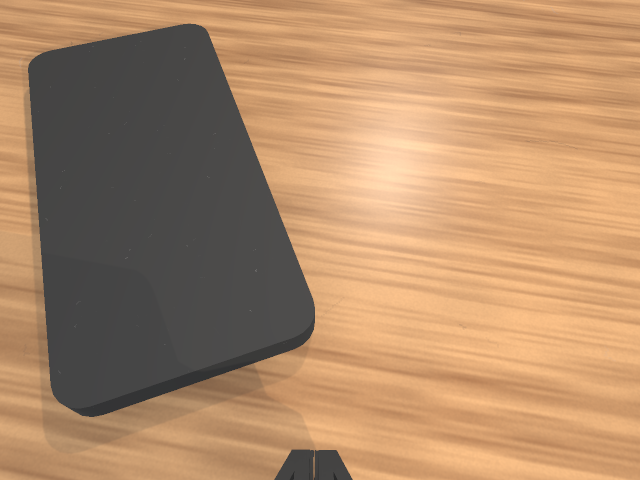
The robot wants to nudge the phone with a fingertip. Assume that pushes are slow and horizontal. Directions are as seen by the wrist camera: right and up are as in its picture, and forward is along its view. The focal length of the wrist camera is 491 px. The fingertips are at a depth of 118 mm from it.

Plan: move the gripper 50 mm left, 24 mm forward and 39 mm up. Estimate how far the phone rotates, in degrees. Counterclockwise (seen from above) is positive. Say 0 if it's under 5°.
-11
